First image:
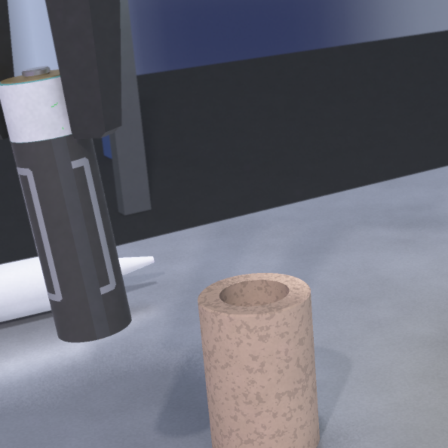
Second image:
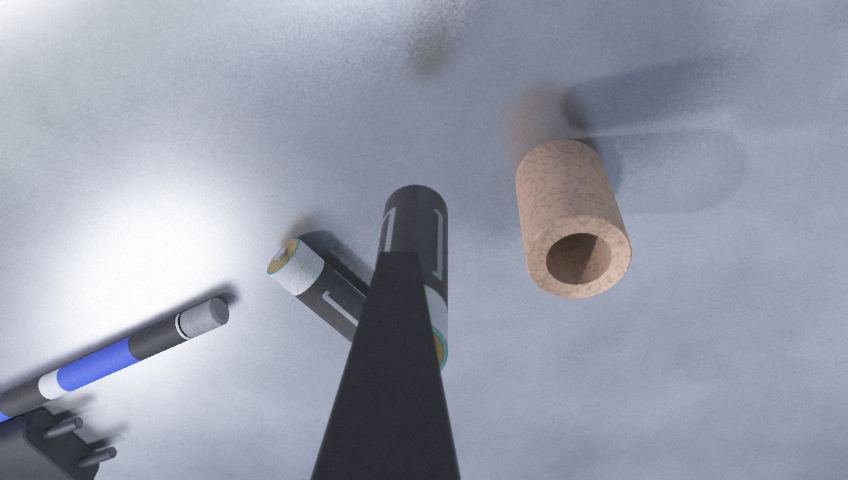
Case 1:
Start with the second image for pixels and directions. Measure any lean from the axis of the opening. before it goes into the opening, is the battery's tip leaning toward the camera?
no
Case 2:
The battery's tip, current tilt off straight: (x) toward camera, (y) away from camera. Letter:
y
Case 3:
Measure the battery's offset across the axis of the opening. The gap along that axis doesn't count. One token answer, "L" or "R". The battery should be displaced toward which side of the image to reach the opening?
R
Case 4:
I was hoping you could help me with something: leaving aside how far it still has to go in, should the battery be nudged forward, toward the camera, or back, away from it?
back
